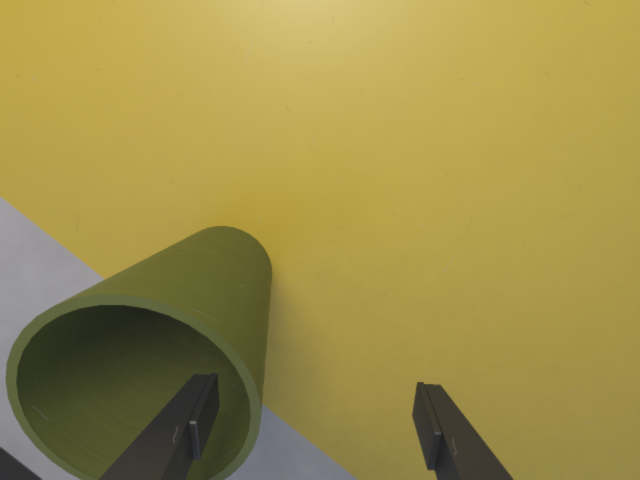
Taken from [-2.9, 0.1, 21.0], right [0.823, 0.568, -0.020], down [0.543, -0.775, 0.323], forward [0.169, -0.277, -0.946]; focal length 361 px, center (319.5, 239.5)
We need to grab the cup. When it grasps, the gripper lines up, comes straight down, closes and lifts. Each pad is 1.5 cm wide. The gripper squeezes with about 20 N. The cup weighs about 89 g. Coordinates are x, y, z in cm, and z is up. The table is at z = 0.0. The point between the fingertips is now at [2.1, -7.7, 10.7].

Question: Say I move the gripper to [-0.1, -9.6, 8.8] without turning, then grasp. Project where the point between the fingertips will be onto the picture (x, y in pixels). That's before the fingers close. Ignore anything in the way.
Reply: [248, 363]

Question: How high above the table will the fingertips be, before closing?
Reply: 8.8 cm

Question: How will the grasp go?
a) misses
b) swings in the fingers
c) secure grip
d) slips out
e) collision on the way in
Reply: c

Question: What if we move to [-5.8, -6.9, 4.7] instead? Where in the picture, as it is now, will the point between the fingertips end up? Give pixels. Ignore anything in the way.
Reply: [192, 209]

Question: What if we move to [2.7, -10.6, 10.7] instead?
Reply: [288, 452]

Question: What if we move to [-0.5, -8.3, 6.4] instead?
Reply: [265, 307]

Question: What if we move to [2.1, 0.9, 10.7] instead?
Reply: [487, 195]

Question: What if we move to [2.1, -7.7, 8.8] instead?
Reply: [317, 358]

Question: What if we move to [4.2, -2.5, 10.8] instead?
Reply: [463, 319]
